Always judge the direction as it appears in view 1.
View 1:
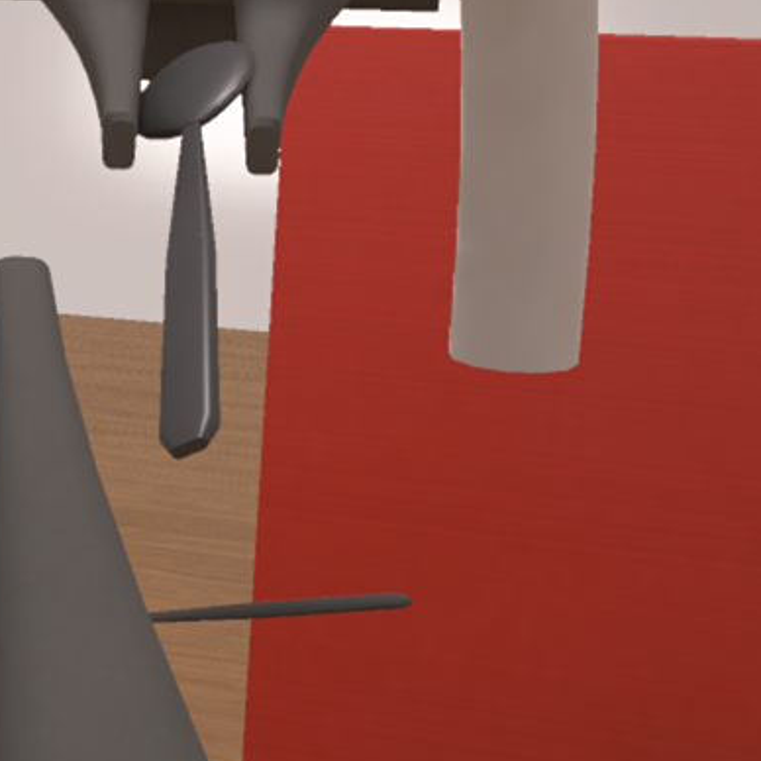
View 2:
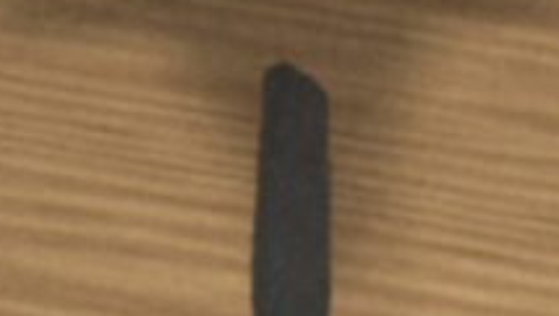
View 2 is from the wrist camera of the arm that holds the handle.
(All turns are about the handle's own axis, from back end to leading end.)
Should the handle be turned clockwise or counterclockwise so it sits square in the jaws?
clockwise

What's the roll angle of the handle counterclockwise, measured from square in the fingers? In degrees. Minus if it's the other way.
30
